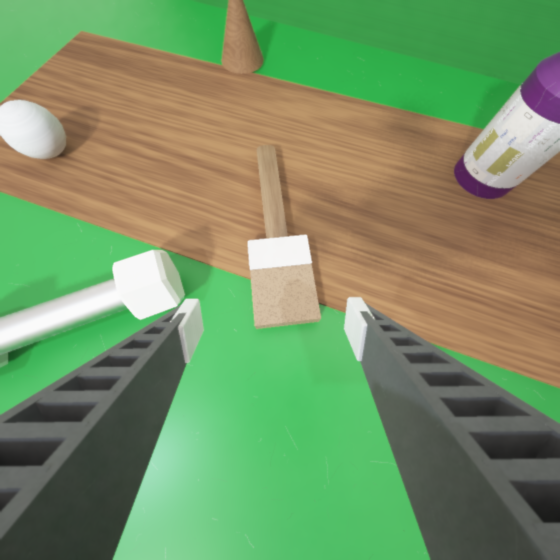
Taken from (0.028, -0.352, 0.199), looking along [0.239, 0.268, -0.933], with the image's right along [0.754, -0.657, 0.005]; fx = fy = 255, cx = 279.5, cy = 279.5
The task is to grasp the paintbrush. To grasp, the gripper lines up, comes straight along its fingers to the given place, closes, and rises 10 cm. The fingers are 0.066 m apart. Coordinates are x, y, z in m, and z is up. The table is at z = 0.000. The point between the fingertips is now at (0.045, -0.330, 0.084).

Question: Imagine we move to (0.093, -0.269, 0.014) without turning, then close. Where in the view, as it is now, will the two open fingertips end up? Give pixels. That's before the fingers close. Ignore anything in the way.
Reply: (232, 242) and (312, 241)

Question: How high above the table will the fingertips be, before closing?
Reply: 0.014 m

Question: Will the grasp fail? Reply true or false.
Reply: false
